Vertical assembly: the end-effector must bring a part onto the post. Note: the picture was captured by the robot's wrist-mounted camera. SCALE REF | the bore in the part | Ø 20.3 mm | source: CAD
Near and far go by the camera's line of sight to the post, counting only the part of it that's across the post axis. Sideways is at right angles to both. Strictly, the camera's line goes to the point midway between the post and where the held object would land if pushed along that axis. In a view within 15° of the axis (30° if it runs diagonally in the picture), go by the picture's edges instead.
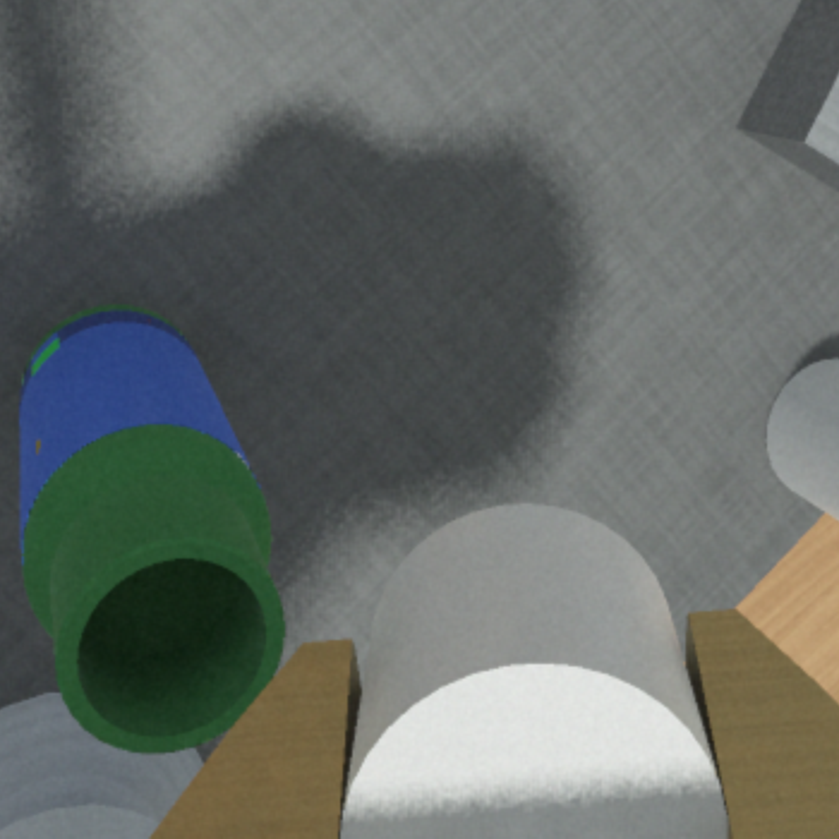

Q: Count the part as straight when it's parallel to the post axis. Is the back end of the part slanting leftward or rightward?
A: It slants leftward.
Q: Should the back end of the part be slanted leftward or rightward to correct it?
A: It should be slanted rightward.
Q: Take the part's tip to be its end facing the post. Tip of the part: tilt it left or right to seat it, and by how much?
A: Left by 17°
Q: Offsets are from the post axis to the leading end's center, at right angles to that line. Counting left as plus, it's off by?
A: -24.0 mm
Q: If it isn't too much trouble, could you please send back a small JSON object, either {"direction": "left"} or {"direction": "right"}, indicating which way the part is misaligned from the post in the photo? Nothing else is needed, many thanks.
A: {"direction": "right"}
